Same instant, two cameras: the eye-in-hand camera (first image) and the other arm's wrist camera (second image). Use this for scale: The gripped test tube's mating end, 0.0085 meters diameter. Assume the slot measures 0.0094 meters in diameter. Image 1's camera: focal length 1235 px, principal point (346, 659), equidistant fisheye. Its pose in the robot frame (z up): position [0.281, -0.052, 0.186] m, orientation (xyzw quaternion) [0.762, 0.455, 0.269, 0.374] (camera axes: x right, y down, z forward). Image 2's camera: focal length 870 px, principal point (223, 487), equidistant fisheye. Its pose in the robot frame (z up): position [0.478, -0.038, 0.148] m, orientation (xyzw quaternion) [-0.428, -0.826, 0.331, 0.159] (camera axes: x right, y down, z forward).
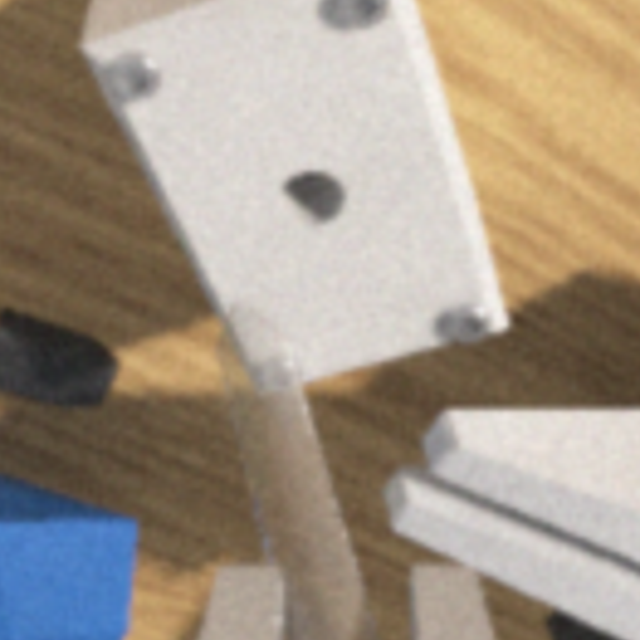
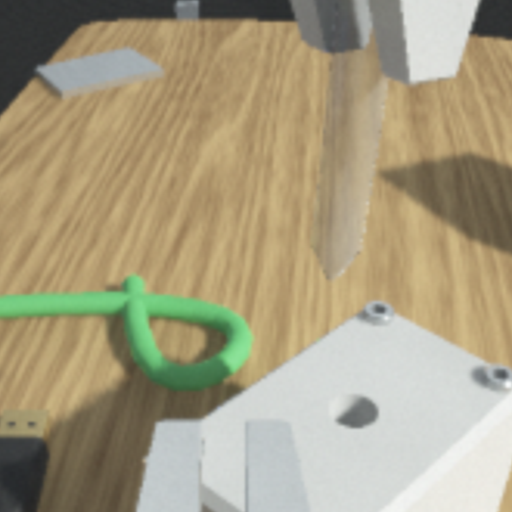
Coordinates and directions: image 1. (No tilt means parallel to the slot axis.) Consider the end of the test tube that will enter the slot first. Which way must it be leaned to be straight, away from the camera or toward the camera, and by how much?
Away from the camera, 3°
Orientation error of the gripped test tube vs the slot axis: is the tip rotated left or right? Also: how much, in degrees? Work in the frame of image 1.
10° left
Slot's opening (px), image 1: (311, 198)
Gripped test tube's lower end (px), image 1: (239, 306)
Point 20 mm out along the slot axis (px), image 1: (319, 285)
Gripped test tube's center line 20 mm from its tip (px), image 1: (271, 420)
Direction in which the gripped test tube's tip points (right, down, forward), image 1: [-0.23, -0.82, 0.52]
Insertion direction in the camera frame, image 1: [-0.07, -0.82, 0.58]
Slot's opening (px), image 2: (353, 410)
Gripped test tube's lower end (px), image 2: (331, 276)
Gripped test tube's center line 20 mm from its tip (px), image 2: (344, 185)
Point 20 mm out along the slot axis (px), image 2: (362, 322)
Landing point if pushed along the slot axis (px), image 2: (324, 379)
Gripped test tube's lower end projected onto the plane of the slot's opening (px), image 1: (238, 202)
